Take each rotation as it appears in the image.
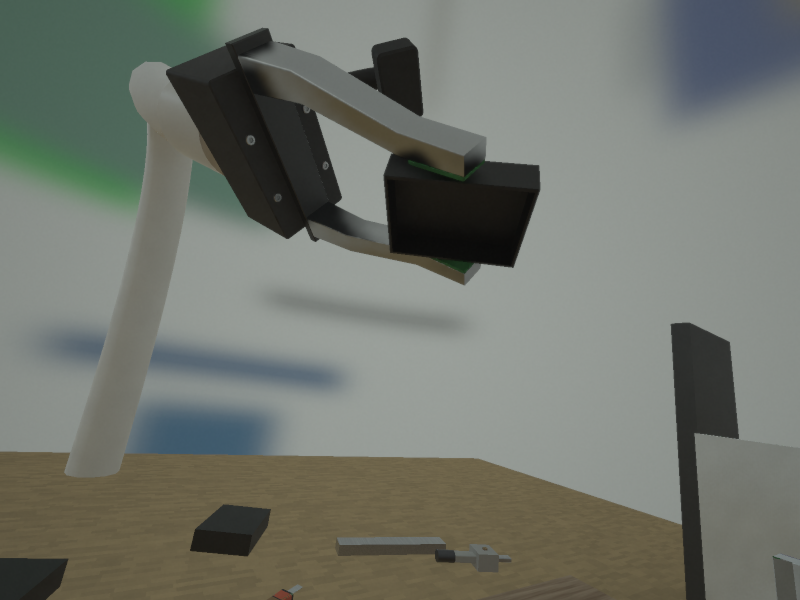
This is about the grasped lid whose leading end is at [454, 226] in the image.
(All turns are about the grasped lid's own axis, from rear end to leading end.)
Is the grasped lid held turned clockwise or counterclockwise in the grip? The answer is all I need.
clockwise
